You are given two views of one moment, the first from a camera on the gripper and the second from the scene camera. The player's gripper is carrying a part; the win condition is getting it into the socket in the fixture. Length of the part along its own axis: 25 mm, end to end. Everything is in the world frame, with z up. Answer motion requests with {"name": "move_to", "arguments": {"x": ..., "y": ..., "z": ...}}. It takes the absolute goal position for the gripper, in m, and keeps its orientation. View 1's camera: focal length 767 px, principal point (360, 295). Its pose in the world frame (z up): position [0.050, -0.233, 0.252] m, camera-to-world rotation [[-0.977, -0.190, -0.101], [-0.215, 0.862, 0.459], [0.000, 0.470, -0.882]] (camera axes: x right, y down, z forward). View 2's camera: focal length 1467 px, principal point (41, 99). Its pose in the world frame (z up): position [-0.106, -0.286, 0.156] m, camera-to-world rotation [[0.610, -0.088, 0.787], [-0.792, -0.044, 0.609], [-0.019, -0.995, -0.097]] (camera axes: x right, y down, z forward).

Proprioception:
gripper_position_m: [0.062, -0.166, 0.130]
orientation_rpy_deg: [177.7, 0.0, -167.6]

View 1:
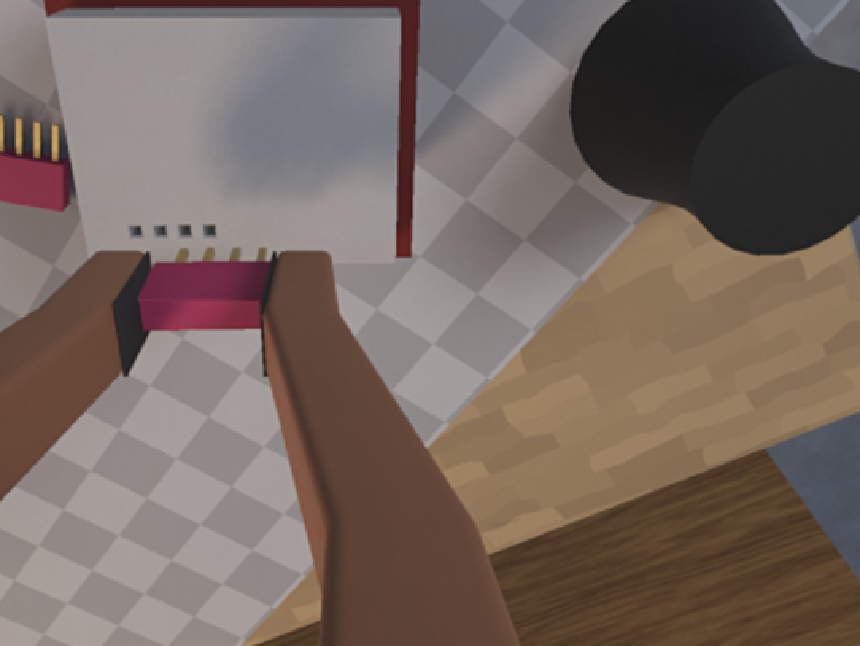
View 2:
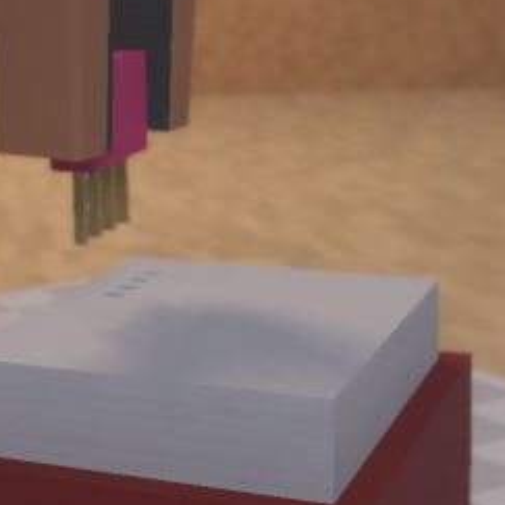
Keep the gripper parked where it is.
{"name": "move_to", "arguments": {"x": 0.062, "y": -0.166, "z": 0.130}}
